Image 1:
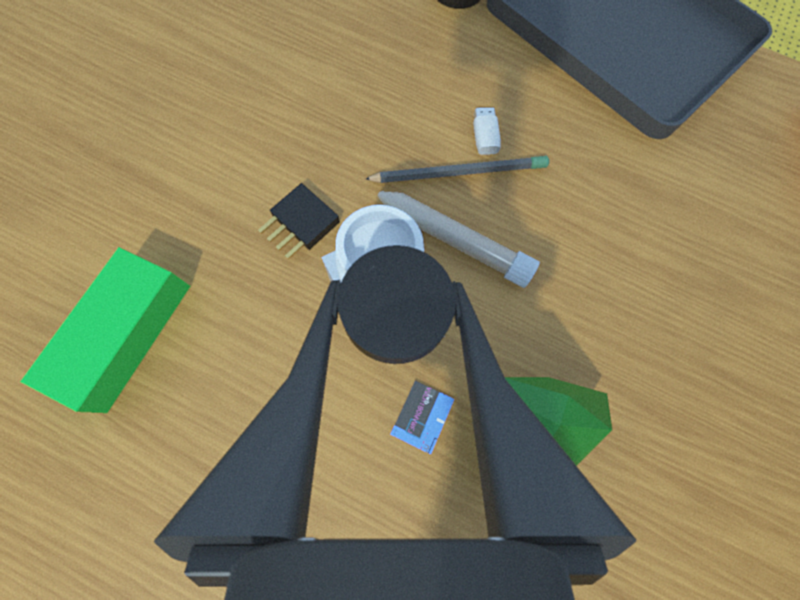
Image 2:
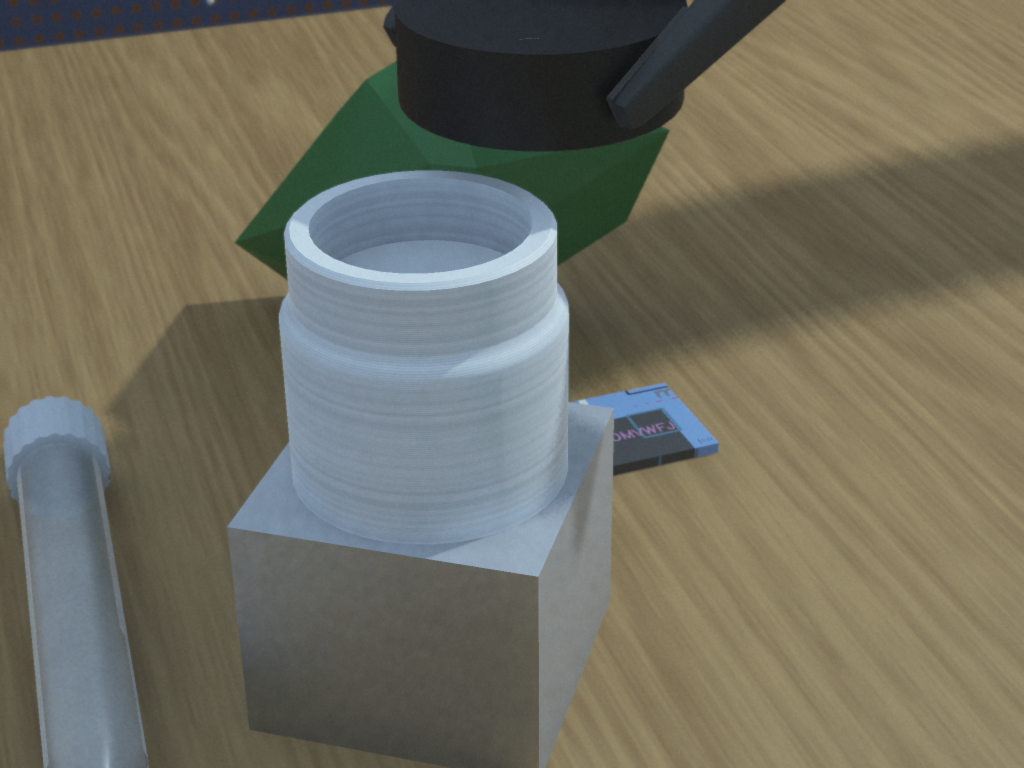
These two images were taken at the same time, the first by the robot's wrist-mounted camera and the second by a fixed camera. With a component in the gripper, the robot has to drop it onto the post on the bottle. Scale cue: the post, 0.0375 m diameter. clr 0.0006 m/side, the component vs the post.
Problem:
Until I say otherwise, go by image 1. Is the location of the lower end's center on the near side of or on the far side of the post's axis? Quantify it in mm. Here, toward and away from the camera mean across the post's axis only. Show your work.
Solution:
Image 1: lower end at (395, 310), post at (379, 243)
Image 2: lower end at (541, 96), post at (420, 223)
Let g be the gap along the axis, d the offset away from image 1's camera, and s the offset to the right in image 1
s ≈ 7.0 mm
In image 1 it looks -25.8 mm out along the axis: 0.41 g + 0.91 d - 0.04 s = -25.8
In image 2 it looks 18.1 mm out along the axis: 0.91 g - 0.29 d + 0.32 s = 18.1
Solving: g = 7.4 mm, d = -31.4 mm
So: 31.4 mm to the near side
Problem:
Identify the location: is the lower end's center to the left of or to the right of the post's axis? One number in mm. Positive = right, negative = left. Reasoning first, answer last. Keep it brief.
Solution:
Lower end at (395, 310), post at (379, 243)
Gap along the axis ≈ 7.6 mm
Pushed straight on, it lands at (395, 314)
Its miss has a component of 16.8 px right
Scale that way ≈ 2.41 px/mm
Offset = 16.8 / 2.41 = 7.0 mm
So: 7.0
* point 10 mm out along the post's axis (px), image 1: (379, 233)
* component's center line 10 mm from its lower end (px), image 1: (396, 302)
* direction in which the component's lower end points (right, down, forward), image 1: [-0.03, 0.28, 0.96]
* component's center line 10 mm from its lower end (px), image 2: (540, 31)
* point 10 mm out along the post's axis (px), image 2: (418, 155)
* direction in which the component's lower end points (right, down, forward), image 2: [0.01, 0.86, 0.50]
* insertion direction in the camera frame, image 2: [0.01, 0.86, 0.50]
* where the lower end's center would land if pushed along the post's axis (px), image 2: (541, 144)
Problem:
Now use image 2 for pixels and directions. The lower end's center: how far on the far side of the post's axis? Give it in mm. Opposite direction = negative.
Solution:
26.9
